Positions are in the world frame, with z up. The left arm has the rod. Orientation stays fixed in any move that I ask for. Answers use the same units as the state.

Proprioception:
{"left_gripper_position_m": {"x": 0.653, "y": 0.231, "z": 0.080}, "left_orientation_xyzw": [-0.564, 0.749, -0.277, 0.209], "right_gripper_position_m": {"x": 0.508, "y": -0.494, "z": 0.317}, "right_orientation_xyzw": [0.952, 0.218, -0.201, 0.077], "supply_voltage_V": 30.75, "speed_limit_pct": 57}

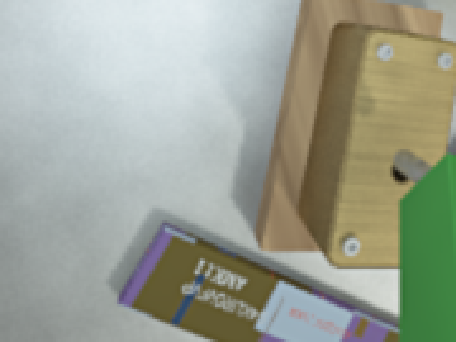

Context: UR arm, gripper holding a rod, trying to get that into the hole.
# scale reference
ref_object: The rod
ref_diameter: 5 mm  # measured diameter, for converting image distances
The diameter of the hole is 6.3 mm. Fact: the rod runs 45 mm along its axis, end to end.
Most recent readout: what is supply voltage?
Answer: 30.75 V

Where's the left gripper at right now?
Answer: {"x": 0.653, "y": 0.231, "z": 0.080}

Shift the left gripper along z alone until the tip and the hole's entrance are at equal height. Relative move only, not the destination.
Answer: {"x": 0.000, "y": 0.000, "z": -0.010}

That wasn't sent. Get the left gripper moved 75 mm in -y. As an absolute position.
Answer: {"x": 0.653, "y": 0.156, "z": 0.080}
